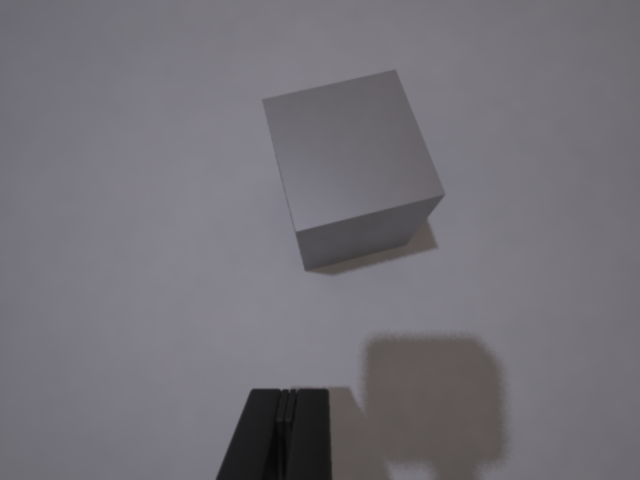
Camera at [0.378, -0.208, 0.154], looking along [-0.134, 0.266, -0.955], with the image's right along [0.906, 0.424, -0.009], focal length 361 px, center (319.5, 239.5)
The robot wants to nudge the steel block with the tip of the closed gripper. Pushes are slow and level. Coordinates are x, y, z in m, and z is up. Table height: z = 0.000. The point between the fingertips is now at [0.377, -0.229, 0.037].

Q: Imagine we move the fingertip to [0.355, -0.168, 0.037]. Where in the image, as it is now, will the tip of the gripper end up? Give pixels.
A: [312, 214]

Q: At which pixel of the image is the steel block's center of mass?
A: [344, 182]

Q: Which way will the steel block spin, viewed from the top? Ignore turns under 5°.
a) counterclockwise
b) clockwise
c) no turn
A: b
